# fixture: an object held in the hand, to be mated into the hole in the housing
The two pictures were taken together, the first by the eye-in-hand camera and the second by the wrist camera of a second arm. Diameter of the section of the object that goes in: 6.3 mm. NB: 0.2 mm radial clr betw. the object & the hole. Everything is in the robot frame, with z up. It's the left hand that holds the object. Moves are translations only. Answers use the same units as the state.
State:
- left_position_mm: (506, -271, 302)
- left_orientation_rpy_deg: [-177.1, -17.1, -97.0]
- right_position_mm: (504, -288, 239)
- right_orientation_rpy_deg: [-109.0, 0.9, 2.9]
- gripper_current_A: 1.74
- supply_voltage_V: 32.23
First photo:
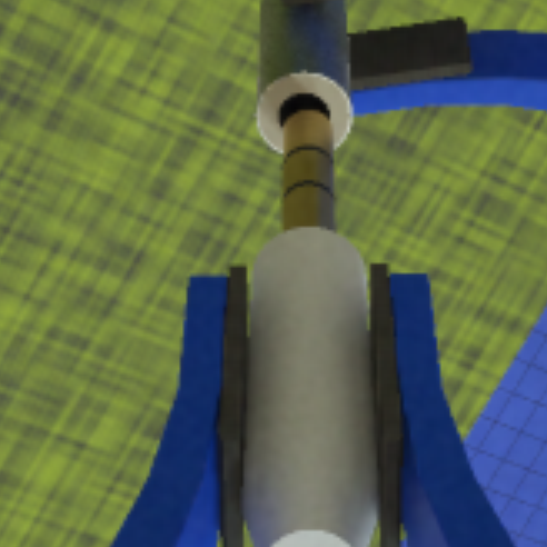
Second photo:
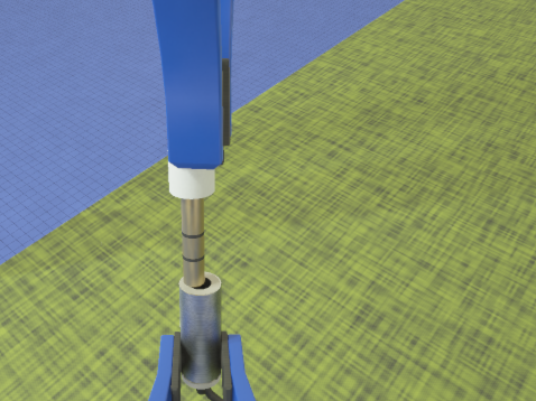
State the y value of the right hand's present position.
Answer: -288 mm
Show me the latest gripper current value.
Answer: 1.74 A
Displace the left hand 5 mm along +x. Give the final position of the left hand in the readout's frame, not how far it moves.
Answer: (511, -271, 302)
